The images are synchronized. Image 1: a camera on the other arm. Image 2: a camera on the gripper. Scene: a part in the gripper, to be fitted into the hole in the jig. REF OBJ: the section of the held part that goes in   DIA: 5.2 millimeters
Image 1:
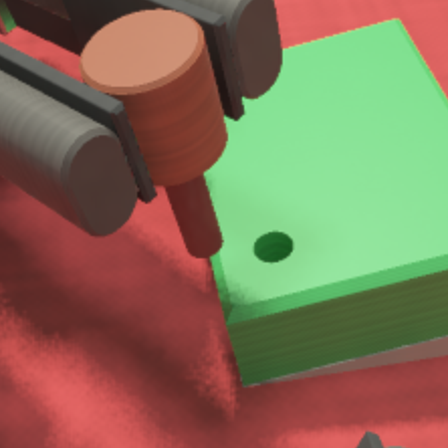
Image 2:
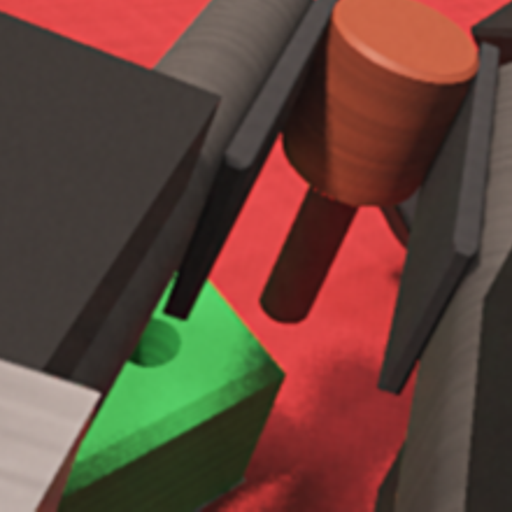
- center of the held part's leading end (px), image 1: (204, 243)
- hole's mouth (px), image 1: (273, 246)
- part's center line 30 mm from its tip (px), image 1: (146, 67)
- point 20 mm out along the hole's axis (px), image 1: (253, 149)
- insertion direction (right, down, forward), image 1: [0.20, 0.61, 0.76]
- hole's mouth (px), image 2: (149, 342)
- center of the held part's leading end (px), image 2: (285, 303)
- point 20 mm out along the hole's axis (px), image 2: (201, 191)
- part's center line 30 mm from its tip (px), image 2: (398, 56)
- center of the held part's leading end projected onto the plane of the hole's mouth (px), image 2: (252, 383)
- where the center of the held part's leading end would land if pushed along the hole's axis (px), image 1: (219, 292)
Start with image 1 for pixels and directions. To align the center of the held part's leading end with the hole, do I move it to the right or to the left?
right
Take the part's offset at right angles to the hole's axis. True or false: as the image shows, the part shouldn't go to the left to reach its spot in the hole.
True
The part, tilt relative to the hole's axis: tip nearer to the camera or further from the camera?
further
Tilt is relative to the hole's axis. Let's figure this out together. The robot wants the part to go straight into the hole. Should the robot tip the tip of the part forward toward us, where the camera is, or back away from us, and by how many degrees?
Forward toward us, 2 degrees.
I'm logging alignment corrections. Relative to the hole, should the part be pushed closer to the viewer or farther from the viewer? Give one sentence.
It should be pushed farther from the viewer.
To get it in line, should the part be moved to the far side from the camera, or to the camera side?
To the far side from the camera, 6.1 mm.
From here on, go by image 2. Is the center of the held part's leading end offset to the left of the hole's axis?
no
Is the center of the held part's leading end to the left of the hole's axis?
no
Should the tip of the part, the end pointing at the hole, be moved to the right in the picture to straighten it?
Yes
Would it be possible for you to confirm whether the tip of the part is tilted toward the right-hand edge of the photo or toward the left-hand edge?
It is tilted toward the left-hand edge.
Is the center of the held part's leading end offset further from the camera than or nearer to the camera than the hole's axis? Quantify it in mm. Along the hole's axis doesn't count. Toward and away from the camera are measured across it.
nearer, 1.6 mm
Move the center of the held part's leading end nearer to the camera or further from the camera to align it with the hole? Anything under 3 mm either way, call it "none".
none
